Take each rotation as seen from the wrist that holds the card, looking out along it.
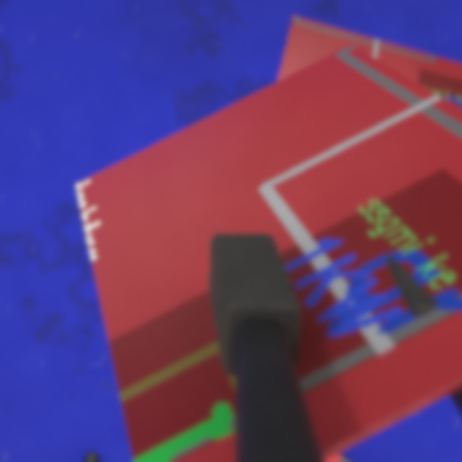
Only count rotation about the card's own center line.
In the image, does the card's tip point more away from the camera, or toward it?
away
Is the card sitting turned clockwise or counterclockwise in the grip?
counterclockwise
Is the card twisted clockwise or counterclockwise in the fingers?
counterclockwise
